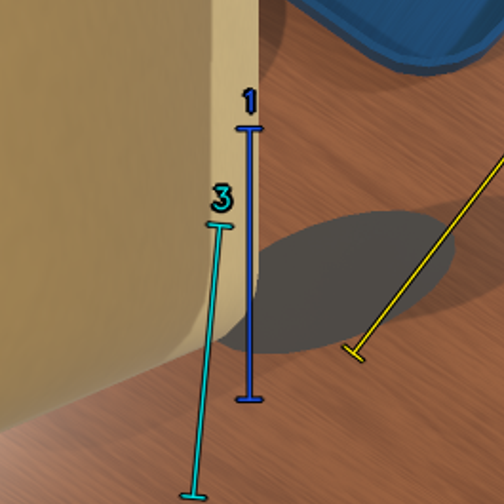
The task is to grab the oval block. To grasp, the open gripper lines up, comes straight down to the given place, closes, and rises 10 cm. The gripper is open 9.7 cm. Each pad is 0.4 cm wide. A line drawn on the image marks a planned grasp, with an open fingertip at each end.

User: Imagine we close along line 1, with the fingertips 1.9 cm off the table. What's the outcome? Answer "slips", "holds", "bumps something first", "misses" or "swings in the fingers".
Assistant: holds
